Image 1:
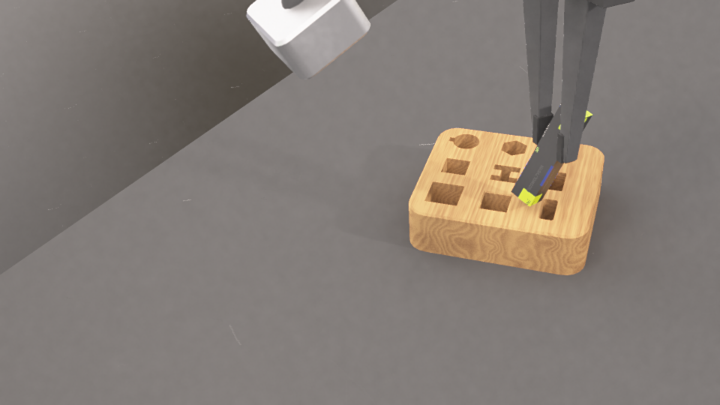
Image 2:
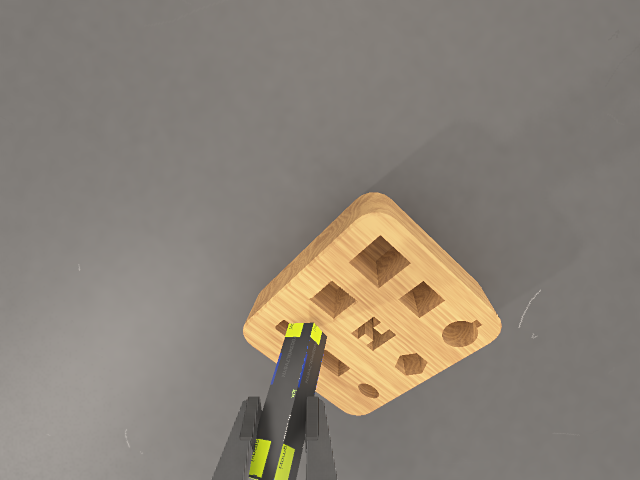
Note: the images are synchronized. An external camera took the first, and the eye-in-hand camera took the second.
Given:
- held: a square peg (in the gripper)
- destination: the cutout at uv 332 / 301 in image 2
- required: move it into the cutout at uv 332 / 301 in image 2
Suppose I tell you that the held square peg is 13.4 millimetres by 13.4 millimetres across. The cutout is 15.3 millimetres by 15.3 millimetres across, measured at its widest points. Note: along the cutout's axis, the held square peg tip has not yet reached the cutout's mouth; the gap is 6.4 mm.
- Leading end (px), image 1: (526, 196)
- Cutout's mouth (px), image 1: (495, 201)
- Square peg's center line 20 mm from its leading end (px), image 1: (542, 167)
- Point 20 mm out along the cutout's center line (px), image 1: (497, 172)
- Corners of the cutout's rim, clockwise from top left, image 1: (485, 191), (512, 195), (506, 211), (479, 207)
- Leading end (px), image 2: (308, 330)
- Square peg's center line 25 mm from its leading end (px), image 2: (293, 385)
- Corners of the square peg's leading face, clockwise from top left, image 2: (289, 323), (313, 322), (327, 336), (303, 336)
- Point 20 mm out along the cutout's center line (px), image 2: (329, 331)
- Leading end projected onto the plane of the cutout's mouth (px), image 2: (310, 320)
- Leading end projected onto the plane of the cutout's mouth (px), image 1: (525, 205)
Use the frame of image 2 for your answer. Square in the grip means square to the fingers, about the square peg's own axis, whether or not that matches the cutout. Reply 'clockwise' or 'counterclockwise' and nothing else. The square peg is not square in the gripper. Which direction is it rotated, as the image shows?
counterclockwise
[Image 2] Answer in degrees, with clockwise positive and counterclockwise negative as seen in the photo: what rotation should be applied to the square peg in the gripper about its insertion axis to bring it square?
+28°
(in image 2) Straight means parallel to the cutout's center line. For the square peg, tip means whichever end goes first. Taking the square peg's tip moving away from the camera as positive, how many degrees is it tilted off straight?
-24°
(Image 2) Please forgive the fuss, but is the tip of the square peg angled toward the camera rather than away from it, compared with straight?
Yes
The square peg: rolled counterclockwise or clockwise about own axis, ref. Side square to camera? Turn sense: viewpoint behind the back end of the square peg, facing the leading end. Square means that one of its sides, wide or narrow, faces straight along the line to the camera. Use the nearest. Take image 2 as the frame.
Counterclockwise
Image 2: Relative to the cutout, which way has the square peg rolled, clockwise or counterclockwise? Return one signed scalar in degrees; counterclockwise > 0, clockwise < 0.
-24
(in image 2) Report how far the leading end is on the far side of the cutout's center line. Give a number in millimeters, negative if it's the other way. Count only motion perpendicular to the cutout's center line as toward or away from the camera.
14
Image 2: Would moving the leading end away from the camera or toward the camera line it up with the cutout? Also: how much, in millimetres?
Toward, 14 mm
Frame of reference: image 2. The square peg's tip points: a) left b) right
b
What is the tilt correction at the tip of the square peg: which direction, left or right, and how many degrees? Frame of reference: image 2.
Left, 4°
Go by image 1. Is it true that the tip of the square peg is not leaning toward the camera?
No
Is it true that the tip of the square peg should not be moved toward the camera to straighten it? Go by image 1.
Yes
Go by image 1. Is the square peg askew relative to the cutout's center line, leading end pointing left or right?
Left
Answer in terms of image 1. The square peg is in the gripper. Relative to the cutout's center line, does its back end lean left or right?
Right
